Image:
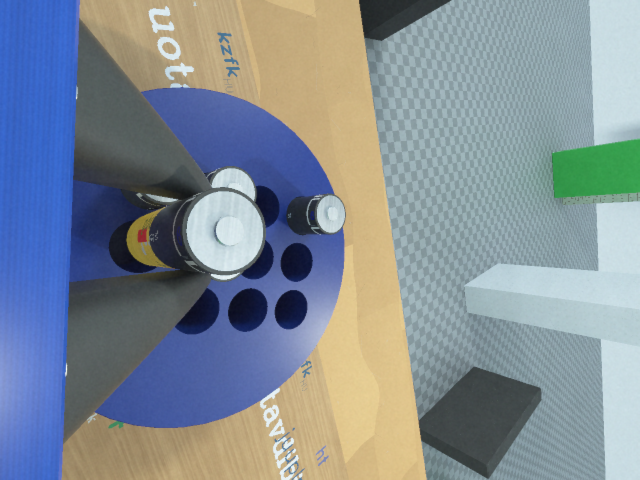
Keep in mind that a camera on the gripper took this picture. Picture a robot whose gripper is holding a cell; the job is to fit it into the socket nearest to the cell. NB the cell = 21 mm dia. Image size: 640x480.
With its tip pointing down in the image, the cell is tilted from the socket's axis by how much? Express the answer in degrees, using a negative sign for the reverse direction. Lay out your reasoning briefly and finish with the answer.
Tip at (156, 239)
50 mm back along its center line: (198, 234)
If it were straight, that would be at (198, 243)
The difference has a component of 9.0 px up in the image
At about 3.52 px/mm, that's 9.0 / 3.52 = 2.6 mm
Its rear end leans asin(2.6 / 50) = 3° that way, so its tip points down in the image
Answer: 3

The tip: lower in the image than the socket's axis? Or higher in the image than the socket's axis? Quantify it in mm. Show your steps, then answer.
Tip at (156, 239), socket at (140, 246)
Gap along the axis ≈ 7.9 mm
Pushed straight in, it lands at (151, 239)
Its miss has a component of 6.8 px up in the image
Scale that way ≈ 2.4 px/mm
Offset = 6.8 / 2.4 = 2.8 mm
Answer: Higher, 2.8 mm
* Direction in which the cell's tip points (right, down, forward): [-0.63, 0.03, 0.78]
